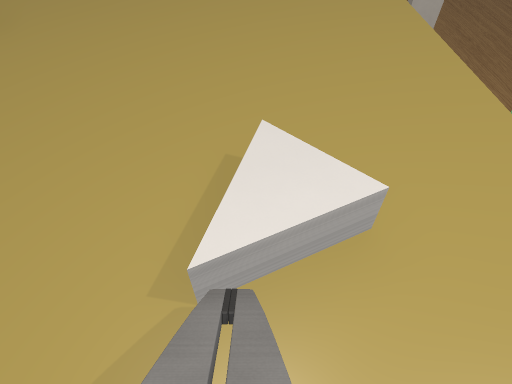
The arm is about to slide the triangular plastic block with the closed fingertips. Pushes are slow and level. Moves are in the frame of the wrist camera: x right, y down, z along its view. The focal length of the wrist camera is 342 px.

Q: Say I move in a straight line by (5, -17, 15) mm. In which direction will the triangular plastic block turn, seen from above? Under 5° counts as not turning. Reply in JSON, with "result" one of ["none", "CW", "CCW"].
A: {"result": "CW"}

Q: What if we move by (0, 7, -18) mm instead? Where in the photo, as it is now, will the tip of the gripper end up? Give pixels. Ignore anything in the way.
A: (227, 329)

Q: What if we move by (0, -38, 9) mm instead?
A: (233, 195)

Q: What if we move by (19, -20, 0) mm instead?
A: (281, 241)

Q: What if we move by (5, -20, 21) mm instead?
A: (246, 235)

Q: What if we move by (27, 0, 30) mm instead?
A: (292, 275)

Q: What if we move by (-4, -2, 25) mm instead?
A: (226, 273)
